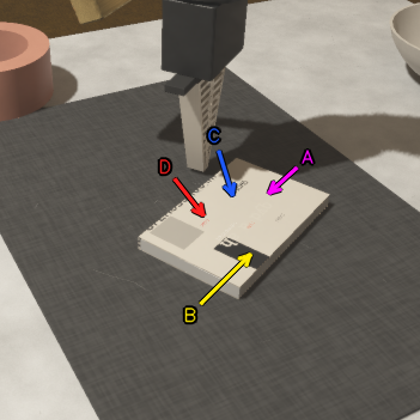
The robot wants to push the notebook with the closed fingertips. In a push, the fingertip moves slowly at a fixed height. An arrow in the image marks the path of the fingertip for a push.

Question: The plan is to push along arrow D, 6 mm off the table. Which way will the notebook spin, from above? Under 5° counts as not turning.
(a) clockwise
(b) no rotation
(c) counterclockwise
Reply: c

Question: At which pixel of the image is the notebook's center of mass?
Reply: [237, 220]
